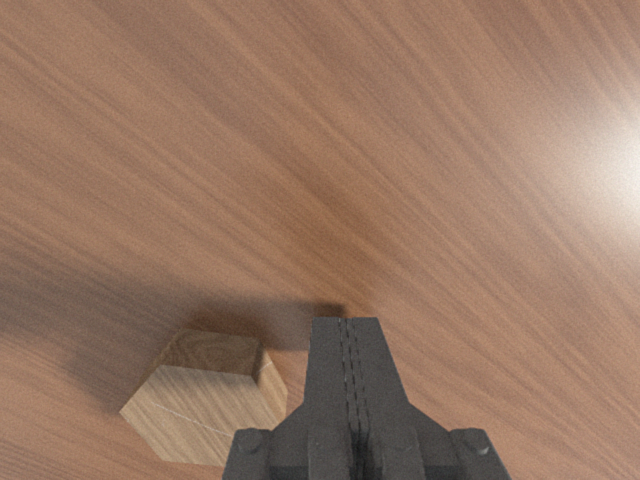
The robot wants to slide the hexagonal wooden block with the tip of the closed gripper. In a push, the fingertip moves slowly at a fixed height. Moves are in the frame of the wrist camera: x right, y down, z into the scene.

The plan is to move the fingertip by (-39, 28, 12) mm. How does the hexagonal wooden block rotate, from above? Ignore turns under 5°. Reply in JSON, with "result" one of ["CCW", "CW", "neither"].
{"result": "CW"}

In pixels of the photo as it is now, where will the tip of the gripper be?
(234, 407)

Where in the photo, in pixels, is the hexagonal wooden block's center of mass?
(210, 400)

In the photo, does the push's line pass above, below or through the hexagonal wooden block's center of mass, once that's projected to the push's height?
Below it
